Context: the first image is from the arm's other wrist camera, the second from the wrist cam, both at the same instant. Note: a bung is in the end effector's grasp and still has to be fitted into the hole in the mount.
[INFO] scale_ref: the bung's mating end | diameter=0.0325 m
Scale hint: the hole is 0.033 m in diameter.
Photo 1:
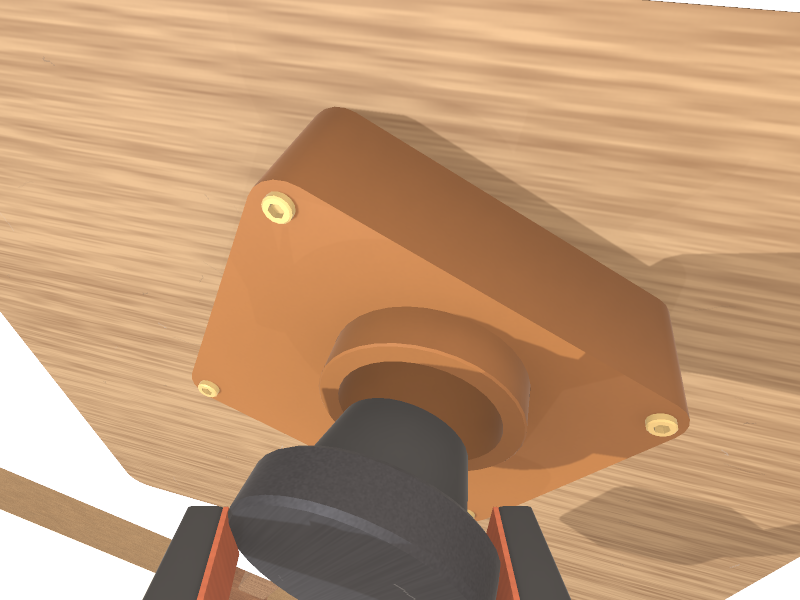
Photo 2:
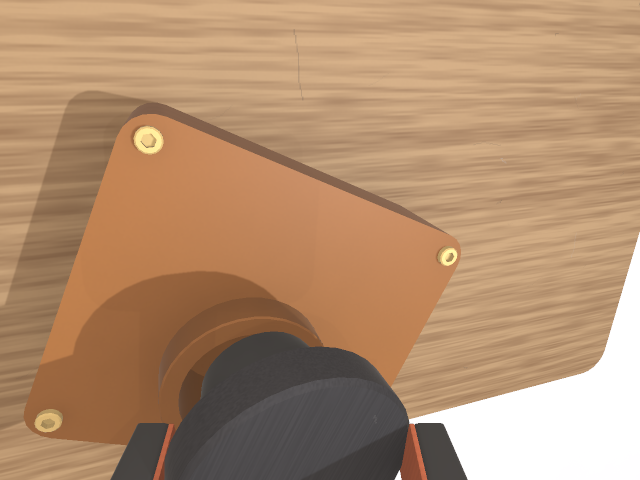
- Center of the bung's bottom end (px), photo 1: (402, 443)
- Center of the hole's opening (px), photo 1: (417, 416)
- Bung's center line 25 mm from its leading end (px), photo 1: (354, 567)
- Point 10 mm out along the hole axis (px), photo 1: (405, 462)
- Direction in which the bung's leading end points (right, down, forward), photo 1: [0.33, -0.61, 0.72]
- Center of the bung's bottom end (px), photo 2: (260, 380)
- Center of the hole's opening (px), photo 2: (250, 393)
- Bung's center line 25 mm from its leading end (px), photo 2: (298, 472)
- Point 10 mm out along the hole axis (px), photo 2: (258, 423)
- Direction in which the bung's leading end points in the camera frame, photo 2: [-0.39, -0.40, 0.83]
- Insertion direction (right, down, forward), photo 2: [-0.32, -0.35, 0.88]
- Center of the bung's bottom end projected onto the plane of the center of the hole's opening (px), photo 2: (257, 371)
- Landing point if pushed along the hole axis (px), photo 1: (406, 429)
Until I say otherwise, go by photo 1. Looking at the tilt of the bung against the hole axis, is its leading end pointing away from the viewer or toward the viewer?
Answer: Away
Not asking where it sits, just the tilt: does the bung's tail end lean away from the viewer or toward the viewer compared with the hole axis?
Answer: Toward
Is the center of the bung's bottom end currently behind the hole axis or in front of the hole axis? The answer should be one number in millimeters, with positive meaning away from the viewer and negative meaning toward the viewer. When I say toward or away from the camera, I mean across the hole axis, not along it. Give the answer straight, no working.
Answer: 6.0
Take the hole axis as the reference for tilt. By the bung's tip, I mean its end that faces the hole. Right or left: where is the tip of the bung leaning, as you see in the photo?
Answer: right
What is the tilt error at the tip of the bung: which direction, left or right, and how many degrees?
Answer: Right, 5°
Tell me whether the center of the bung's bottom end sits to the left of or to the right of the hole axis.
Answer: Left
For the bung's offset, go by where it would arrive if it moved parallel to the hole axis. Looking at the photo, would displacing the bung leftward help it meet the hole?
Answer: No
